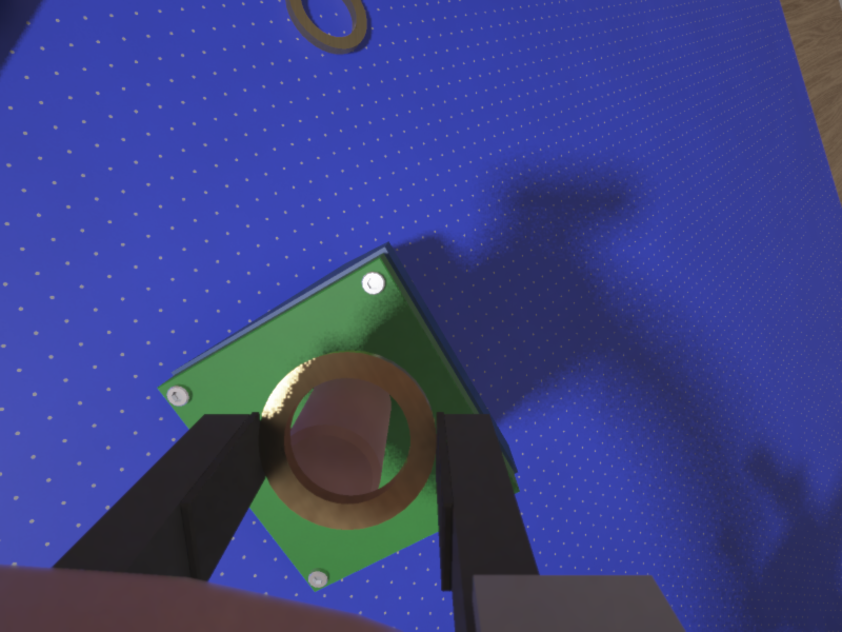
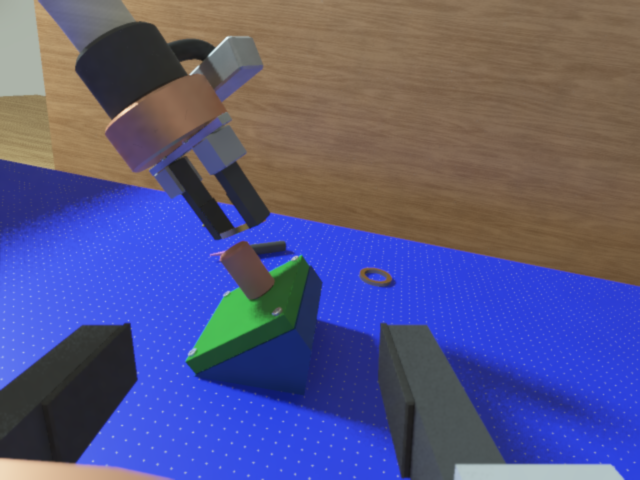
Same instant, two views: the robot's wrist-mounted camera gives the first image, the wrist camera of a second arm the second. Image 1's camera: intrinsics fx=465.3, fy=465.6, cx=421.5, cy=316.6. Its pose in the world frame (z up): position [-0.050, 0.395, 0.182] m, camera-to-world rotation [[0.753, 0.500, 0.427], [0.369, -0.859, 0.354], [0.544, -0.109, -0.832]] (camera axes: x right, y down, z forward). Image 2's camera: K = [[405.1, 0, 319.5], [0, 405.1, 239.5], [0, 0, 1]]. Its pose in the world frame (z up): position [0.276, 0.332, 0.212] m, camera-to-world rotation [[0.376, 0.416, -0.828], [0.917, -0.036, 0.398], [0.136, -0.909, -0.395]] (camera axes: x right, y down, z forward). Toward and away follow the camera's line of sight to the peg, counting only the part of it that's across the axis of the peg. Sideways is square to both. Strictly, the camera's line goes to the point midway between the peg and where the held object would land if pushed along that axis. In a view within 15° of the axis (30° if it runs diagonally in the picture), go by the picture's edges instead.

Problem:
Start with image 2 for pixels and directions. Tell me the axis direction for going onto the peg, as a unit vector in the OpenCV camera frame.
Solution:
[0.51, 0.81, 0.29]
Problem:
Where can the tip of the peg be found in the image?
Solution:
(232, 249)
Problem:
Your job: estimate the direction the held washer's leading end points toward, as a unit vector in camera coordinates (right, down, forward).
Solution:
[0.38, 0.92, 0.12]
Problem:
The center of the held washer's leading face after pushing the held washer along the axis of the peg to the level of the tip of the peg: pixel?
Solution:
(249, 236)
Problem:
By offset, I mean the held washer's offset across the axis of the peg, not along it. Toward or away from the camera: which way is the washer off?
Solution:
Away from the camera
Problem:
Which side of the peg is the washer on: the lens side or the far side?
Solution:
the far side
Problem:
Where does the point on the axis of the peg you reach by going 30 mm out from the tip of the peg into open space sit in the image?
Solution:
(208, 216)
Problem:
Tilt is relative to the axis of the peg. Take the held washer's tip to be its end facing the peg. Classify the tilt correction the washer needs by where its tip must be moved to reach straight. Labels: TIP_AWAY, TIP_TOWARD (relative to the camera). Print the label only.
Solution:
TIP_AWAY
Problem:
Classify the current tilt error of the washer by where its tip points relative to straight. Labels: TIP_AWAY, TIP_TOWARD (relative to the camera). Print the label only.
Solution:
TIP_TOWARD
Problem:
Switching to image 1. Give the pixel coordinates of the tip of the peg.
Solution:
(326, 477)
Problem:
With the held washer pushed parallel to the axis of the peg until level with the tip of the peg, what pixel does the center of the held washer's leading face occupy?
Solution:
(354, 421)
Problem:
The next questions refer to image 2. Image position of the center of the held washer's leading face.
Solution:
(244, 230)
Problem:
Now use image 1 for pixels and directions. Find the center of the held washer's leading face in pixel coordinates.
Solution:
(350, 435)
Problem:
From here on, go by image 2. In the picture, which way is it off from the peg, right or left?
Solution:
right
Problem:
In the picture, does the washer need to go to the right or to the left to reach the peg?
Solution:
It needs to go to the left.
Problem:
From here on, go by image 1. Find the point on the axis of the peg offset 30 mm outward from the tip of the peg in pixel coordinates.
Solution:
(291, 579)
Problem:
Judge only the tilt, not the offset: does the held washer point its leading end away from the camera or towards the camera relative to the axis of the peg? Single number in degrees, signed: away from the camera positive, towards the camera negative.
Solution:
13
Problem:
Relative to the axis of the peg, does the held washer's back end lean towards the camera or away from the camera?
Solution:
Towards
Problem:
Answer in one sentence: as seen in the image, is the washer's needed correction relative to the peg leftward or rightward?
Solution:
Its needed correction is leftward.
